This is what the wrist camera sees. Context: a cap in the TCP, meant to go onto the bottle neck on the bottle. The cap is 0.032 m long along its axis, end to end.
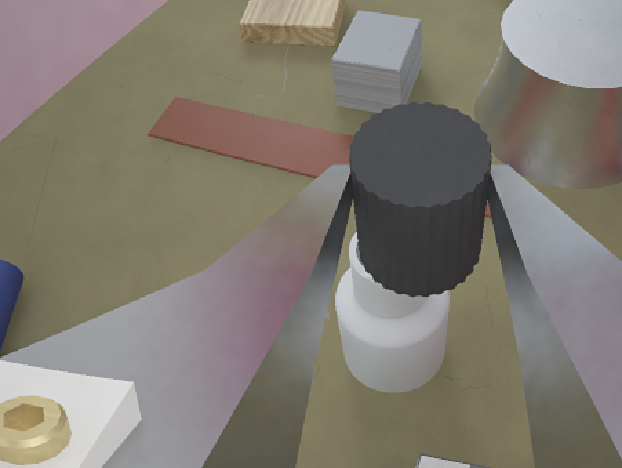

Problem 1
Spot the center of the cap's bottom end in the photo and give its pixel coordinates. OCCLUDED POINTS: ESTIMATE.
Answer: [419, 245]
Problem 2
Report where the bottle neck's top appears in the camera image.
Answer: [389, 248]
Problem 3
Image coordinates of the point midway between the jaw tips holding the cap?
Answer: [420, 177]
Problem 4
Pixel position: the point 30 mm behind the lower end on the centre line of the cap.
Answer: [420, 156]
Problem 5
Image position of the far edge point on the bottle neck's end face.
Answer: [389, 217]
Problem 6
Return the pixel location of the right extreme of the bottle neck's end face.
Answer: [429, 247]
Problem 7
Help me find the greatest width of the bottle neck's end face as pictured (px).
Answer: 79 px
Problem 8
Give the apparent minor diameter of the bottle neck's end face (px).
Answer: 64 px
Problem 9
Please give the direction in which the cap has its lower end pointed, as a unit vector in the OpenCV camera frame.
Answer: [0.06, 0.75, 0.66]
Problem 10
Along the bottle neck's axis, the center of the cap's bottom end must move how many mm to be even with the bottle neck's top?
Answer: 11 mm
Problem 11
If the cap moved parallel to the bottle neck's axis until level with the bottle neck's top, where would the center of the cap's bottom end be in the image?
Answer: [419, 270]
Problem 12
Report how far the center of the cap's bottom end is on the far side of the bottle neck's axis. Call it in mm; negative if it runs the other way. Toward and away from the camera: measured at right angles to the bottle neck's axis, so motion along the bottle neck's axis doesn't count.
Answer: -7
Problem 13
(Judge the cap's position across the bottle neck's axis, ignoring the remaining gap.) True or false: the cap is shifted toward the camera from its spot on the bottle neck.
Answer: True
